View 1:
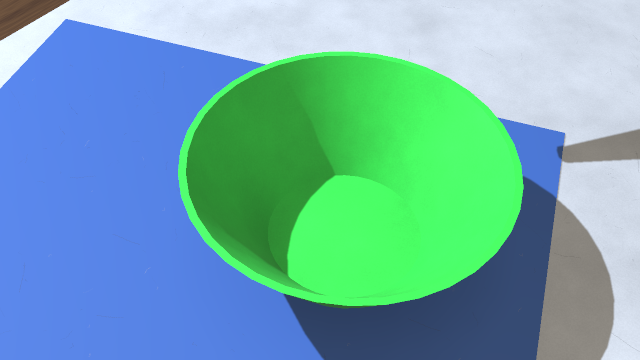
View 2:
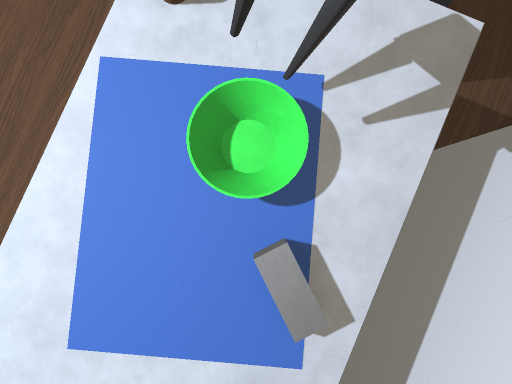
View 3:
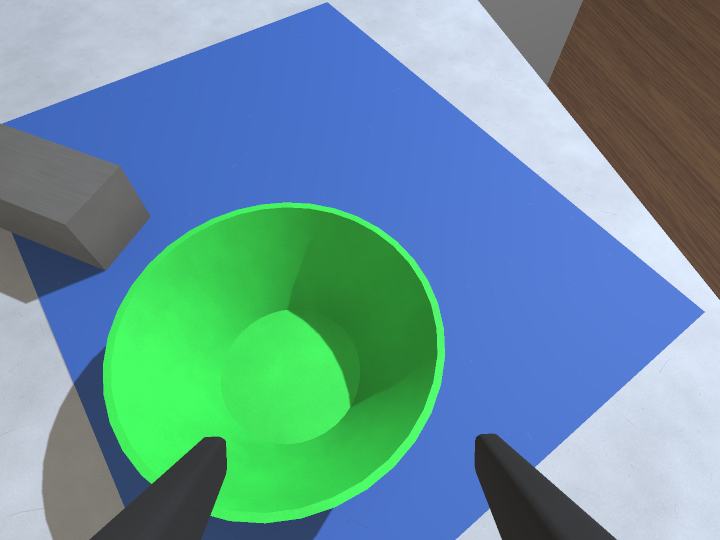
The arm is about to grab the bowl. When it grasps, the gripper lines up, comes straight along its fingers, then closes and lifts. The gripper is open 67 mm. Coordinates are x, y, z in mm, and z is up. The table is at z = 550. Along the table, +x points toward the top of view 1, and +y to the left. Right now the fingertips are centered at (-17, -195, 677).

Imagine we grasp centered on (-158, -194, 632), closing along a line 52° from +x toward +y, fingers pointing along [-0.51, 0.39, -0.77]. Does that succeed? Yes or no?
No
